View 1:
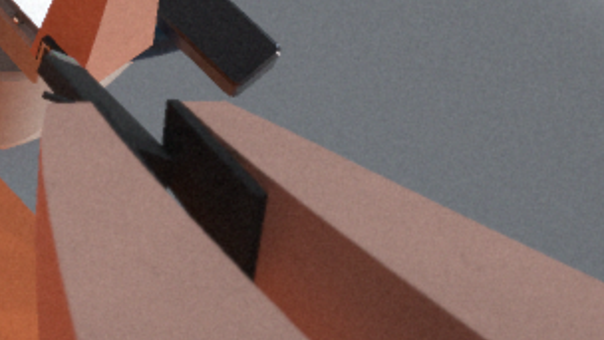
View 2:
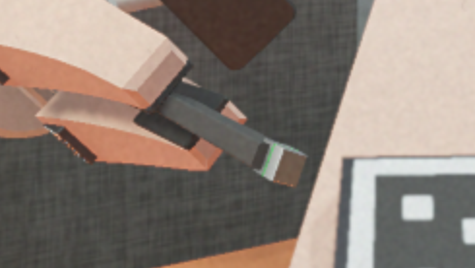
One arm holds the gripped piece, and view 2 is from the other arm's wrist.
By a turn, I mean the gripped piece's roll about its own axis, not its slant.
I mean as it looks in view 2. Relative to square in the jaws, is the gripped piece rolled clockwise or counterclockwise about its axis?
counterclockwise
